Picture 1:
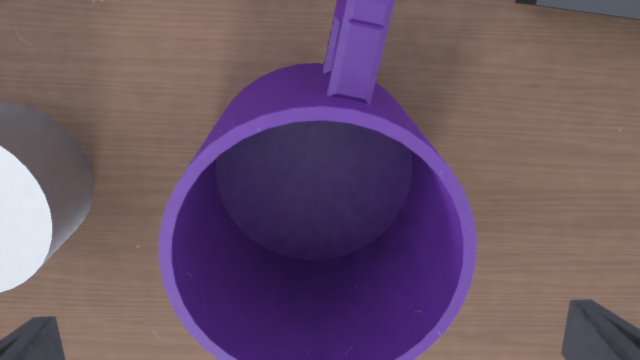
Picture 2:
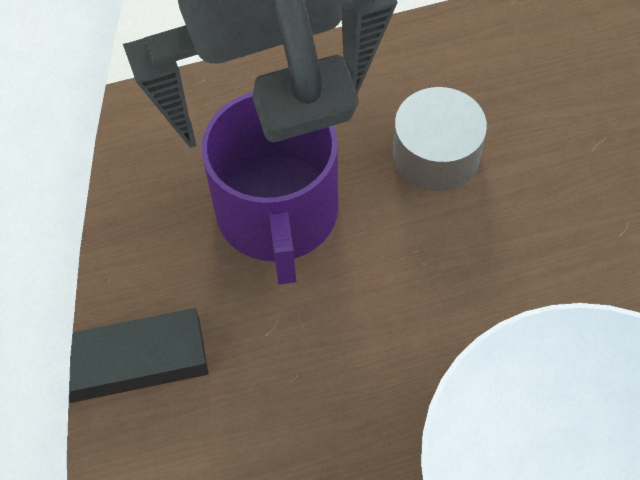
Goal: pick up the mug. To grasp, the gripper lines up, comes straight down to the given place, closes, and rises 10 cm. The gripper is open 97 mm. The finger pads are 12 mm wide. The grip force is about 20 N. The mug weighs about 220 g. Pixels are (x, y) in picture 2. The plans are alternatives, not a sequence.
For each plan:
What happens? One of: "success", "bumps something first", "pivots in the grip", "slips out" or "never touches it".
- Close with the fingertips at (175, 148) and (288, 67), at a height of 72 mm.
slips out
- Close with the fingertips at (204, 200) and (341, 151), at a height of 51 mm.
success
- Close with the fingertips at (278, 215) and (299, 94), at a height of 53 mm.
bumps something first
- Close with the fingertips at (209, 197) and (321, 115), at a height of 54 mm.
success
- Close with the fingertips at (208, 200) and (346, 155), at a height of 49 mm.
success
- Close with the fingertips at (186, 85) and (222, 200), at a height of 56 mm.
bumps something first
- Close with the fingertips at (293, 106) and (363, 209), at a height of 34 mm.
slips out
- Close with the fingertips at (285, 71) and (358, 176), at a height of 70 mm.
slips out
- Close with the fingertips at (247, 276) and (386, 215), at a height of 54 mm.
success
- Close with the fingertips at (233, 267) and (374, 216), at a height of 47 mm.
success
